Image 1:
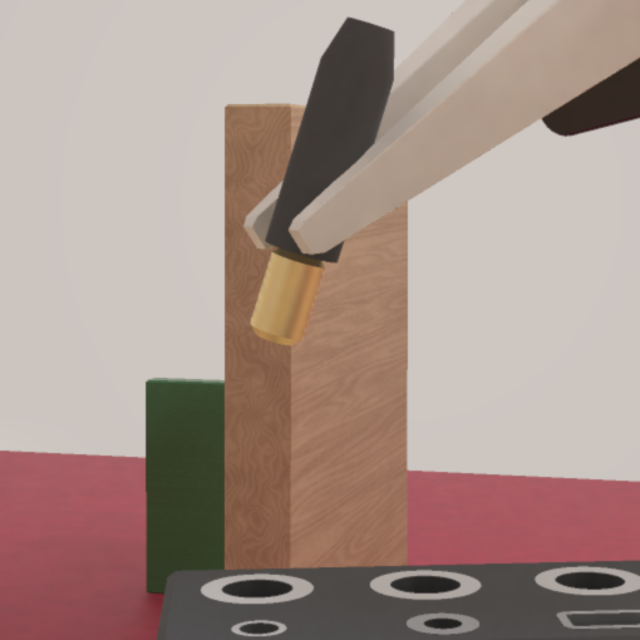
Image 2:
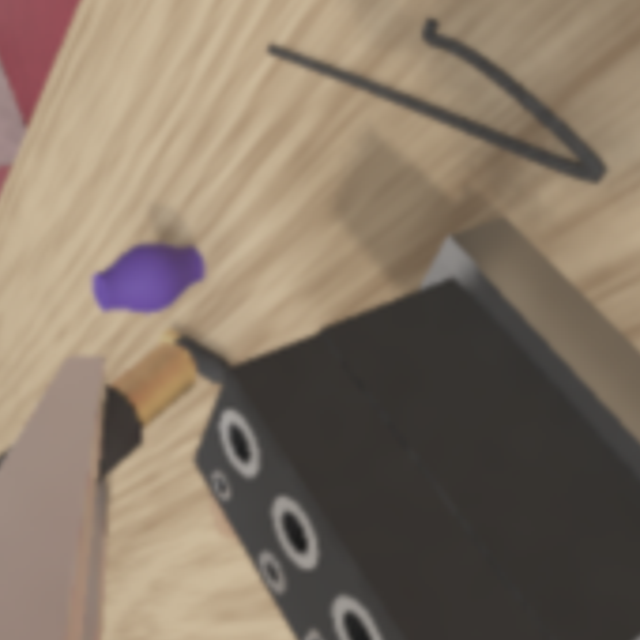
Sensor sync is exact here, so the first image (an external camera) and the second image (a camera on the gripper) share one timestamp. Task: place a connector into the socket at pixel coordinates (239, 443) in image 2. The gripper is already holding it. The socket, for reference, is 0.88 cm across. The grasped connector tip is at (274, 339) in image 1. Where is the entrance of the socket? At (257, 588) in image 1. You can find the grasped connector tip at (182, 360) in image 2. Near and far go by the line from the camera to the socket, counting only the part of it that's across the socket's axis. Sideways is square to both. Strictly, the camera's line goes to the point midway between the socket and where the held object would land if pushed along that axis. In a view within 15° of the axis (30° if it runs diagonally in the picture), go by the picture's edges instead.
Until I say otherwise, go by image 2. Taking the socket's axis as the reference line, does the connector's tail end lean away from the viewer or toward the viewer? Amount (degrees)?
toward, 4°
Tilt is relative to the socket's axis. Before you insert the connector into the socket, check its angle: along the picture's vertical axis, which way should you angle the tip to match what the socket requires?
Down
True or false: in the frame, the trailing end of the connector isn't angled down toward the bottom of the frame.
False
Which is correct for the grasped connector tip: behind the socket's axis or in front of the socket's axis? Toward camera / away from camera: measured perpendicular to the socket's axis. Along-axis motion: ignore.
in front
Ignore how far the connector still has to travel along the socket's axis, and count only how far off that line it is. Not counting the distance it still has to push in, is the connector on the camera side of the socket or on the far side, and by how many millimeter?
On the camera side, 43.6 mm.
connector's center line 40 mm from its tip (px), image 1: (351, 87)
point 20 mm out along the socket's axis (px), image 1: (257, 426)
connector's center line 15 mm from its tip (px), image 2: (111, 419)
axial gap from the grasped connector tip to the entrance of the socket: 25.8 mm
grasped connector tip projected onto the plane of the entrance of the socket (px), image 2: (311, 312)
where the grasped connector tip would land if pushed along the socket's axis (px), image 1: (274, 508)
